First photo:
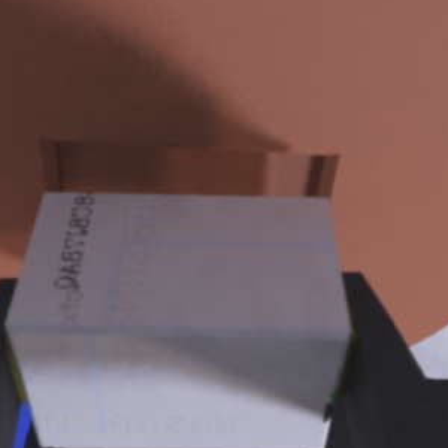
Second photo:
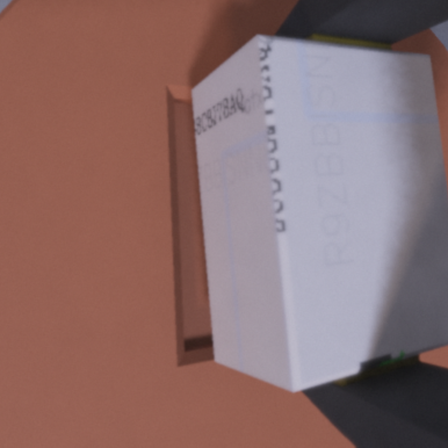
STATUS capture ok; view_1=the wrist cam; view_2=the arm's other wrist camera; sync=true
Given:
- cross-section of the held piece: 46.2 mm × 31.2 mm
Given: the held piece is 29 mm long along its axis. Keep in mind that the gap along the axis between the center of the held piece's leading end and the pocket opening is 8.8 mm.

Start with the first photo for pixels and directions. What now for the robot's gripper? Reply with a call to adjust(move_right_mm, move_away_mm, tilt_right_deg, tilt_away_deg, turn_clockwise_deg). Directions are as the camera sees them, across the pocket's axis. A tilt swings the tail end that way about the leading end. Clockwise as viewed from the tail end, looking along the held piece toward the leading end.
adjust(-0.4, -0.1, 0, 0, 2)
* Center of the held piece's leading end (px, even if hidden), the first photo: [187, 258]
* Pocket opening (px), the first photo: [187, 223]
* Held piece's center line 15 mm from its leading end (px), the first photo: [183, 324]
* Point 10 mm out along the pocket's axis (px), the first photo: [185, 262]
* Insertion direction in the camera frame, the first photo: [0.01, -0.66, 0.75]
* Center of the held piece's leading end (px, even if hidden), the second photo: [282, 215]
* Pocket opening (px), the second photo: [262, 216]
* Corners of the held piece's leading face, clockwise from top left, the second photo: [195, 96], [334, 102], [359, 321], [217, 354]
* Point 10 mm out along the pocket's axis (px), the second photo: [285, 212]
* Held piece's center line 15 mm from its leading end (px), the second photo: [324, 207]
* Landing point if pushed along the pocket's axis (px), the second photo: [262, 218]
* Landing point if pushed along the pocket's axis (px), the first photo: [189, 224]
